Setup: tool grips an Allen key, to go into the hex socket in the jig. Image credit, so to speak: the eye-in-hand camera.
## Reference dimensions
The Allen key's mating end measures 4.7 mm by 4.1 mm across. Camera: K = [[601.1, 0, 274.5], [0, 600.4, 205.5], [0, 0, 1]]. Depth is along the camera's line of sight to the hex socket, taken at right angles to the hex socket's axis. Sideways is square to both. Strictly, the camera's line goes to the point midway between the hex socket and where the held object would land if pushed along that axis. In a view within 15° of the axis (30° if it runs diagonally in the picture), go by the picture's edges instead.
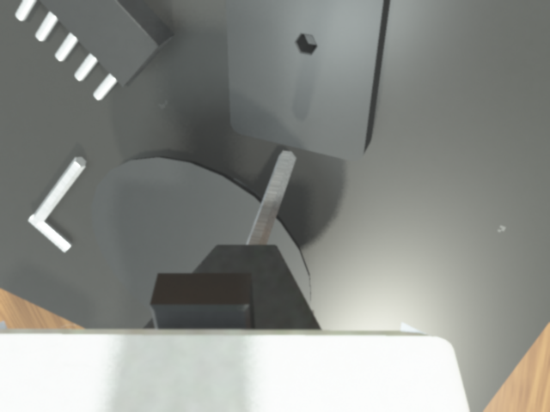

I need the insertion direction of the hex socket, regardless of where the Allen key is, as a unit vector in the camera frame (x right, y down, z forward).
[0.39, -0.58, 0.72]
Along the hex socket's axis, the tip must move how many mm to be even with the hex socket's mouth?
6.4 mm
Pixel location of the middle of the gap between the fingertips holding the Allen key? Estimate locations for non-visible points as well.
[248, 269]
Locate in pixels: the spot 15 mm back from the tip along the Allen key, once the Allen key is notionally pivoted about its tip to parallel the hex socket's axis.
[265, 187]
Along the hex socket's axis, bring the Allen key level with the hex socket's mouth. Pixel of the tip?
[296, 144]
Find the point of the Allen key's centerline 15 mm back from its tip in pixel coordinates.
[273, 195]
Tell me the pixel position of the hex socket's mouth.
[306, 44]
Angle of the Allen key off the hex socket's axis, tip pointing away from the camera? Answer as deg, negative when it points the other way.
-3
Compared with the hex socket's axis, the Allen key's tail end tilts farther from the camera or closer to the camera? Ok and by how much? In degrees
3° farther
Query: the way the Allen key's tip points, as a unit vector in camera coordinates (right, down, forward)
[0.25, -0.71, 0.65]
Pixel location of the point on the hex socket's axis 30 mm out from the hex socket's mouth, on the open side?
[255, 99]
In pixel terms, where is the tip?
[287, 156]
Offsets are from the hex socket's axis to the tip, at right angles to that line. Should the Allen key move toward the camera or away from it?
toward
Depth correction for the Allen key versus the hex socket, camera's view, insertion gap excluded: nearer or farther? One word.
nearer
